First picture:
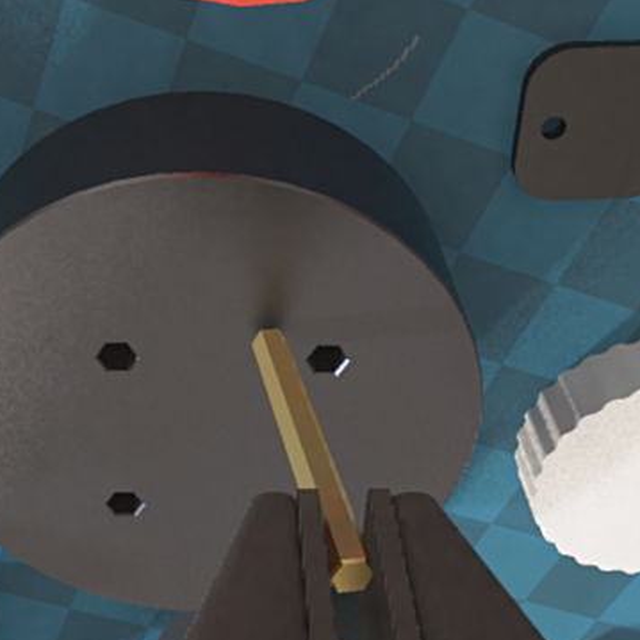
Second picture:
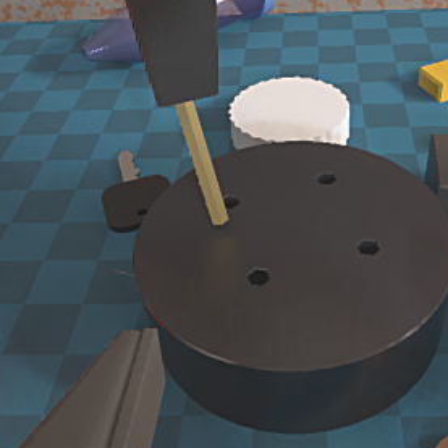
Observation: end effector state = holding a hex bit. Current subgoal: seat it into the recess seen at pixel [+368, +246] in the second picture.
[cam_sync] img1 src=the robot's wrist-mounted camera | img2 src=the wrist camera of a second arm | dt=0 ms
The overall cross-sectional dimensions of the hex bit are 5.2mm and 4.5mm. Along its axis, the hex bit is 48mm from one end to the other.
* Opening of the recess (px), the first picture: [124, 504]
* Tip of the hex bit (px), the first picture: [268, 341]
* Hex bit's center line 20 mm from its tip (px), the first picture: [296, 420]
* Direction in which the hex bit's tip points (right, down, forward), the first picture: [-0.13, -0.48, 0.87]
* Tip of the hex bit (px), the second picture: [220, 220]
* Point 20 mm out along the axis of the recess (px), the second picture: [372, 189]
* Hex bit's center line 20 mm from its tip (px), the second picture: [201, 160]
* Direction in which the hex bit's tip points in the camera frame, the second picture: [0.18, 0.78, 0.60]
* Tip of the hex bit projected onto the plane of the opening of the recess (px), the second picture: [221, 225]
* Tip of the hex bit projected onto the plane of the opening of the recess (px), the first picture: [268, 334]
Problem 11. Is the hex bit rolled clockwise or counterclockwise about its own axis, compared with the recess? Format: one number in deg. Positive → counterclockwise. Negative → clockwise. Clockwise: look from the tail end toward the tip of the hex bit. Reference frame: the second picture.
1
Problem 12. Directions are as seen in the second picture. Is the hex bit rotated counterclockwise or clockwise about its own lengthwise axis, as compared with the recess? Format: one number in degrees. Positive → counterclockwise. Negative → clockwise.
1
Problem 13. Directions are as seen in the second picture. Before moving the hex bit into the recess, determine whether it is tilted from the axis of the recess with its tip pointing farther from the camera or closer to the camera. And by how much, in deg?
6° closer
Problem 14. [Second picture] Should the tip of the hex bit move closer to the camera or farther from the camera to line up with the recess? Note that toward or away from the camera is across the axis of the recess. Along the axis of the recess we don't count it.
Closer
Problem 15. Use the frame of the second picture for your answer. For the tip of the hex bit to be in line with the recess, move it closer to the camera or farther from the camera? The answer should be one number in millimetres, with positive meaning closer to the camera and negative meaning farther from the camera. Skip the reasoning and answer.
11.7
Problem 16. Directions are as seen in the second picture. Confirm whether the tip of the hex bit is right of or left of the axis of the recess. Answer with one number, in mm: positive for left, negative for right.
40.2
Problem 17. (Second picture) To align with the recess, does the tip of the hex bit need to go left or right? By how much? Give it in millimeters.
40.2 mm right
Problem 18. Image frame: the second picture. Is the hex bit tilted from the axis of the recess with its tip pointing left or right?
Right
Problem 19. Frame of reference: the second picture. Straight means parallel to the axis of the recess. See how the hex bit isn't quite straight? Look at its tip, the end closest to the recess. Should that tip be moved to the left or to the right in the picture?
Left
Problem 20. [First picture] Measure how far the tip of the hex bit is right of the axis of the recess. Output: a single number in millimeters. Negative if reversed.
21.7
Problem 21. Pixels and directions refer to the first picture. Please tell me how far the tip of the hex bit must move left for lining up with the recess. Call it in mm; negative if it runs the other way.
21.7
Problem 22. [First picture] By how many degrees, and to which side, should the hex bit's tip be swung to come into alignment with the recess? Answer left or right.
7 degrees, right
